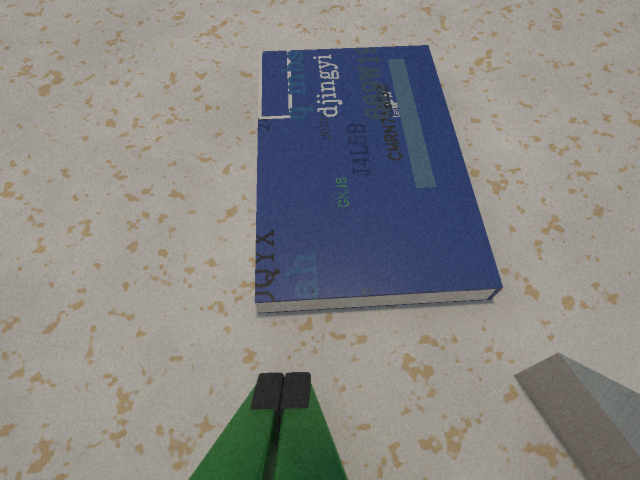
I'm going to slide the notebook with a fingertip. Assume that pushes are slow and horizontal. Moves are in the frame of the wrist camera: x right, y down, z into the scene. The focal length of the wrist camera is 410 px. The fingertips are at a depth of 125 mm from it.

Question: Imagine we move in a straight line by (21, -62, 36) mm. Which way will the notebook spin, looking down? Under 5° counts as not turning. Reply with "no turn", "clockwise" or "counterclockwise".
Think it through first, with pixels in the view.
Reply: The push goes from (285, 390) to (347, 199).
In the view, it goes mostly up.
The center of mass is at (357, 156).
The push's line passes through the center of mass.
Pushing up, through the center of mass, slides it with almost no turn.
Answer: no turn
